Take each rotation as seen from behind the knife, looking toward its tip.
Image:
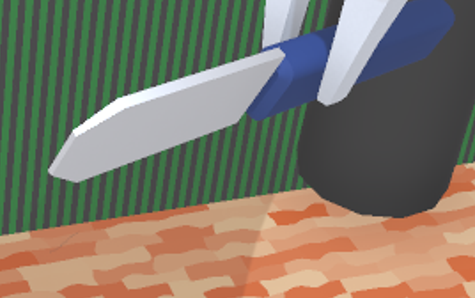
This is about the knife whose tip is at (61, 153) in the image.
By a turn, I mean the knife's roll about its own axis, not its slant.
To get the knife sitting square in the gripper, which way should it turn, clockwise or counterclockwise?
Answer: Clockwise
